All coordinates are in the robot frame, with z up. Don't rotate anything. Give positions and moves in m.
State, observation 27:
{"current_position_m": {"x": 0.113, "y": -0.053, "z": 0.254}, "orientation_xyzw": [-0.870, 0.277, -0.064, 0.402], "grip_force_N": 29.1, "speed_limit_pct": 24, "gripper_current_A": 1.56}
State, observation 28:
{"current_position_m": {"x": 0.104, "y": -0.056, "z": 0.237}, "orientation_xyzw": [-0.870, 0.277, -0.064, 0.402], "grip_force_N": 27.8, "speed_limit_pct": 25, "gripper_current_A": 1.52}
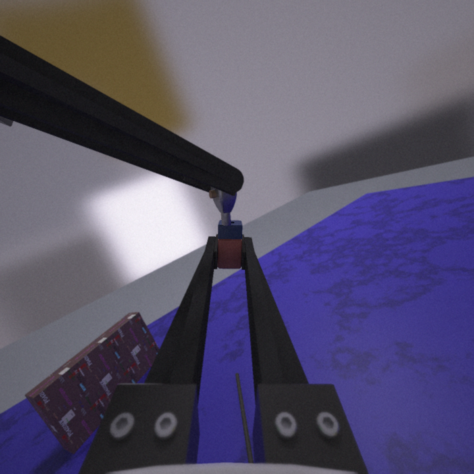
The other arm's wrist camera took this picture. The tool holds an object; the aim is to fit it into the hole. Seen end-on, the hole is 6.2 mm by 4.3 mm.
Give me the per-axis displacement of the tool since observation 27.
{"x": -0.009, "y": -0.003, "z": -0.017}
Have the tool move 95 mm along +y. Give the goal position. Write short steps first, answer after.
Now at {"x": 0.104, "y": -0.056, "z": 0.237}
Move by {"x": 0.000, "y": 0.095, "z": 0.000}
x: 0.104 + 0.000 = 0.104
y: -0.056 + 0.095 = 0.039
z: 0.237 + 0.000 = 0.237
=> {"x": 0.104, "y": 0.039, "z": 0.237}
